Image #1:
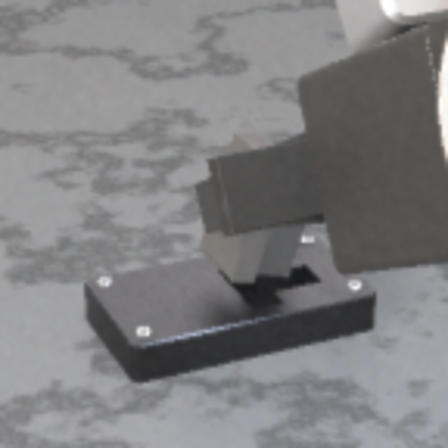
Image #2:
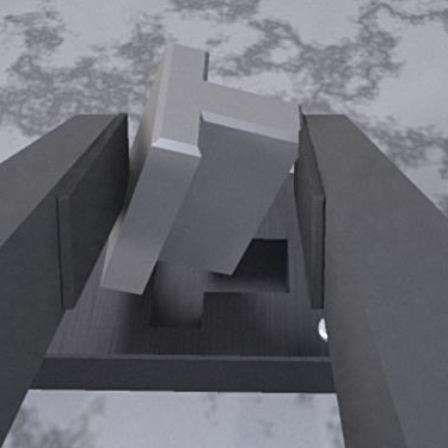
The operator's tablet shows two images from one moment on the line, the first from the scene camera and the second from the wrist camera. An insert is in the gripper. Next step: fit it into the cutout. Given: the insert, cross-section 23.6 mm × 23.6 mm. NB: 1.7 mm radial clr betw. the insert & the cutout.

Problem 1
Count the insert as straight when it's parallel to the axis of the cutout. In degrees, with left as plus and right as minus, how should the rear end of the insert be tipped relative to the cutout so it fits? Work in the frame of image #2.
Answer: +18°
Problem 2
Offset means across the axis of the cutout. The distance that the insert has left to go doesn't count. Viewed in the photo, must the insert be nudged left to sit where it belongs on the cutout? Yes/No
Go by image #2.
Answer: No
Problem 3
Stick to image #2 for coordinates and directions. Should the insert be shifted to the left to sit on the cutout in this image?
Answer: No
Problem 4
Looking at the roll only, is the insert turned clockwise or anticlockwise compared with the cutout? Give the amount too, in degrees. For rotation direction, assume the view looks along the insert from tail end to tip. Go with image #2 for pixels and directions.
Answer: 0 degrees
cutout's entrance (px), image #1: (274, 281)
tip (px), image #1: (248, 269)
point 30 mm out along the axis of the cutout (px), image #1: (277, 193)
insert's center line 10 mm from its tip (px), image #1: (257, 239)
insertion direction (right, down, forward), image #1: [-0.01, 0.87, 0.50]
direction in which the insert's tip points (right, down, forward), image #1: [-0.29, 0.89, 0.36]
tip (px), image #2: (171, 245)
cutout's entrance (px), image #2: (219, 263)
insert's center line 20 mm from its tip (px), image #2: (200, 179)
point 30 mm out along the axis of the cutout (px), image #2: (217, 161)
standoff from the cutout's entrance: 6.2 mm
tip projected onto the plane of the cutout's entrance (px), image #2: (173, 264)
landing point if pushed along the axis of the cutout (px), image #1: (247, 287)
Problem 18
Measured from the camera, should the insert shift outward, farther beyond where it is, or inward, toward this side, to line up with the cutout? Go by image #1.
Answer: Outward
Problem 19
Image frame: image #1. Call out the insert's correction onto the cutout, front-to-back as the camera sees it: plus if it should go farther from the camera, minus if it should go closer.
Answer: +4.3 mm
